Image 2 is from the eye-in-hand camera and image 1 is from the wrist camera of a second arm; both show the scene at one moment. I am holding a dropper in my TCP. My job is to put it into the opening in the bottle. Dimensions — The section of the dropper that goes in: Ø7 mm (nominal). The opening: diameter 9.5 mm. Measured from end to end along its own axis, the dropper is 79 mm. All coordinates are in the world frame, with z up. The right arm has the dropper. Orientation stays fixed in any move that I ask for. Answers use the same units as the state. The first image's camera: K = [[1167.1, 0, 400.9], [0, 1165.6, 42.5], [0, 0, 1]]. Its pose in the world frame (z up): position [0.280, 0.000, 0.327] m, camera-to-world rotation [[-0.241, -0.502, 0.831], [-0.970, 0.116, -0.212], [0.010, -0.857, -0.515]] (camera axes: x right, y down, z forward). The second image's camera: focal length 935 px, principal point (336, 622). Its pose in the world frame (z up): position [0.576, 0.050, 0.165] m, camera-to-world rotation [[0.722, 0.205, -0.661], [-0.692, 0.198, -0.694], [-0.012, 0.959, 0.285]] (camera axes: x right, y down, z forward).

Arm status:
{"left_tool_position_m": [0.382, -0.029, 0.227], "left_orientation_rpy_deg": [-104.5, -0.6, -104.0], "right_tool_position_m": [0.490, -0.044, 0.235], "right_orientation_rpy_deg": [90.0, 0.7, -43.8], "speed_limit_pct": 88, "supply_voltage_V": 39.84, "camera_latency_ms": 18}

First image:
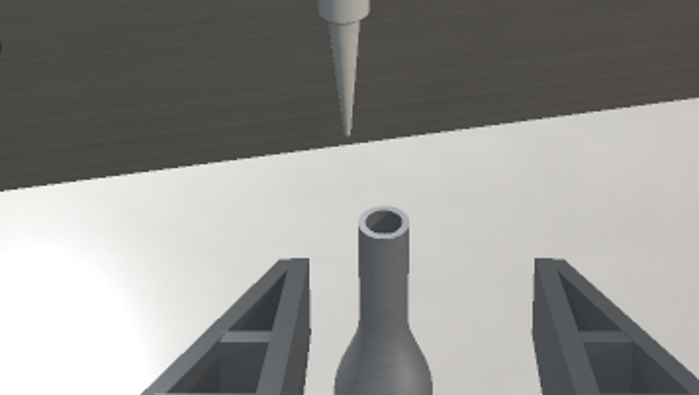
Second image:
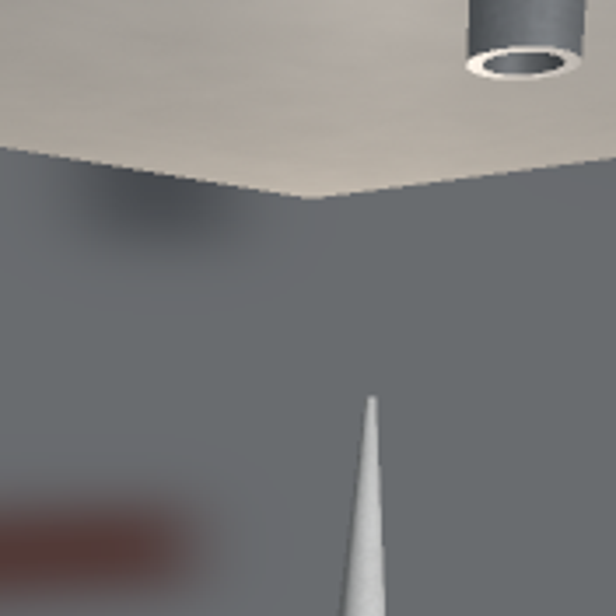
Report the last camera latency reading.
18 ms
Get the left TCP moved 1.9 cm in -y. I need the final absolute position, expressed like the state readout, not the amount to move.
[0.382, -0.048, 0.227]
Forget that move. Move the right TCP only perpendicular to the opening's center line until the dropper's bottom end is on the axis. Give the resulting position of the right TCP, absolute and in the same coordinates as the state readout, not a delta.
[0.502, -0.056, 0.235]
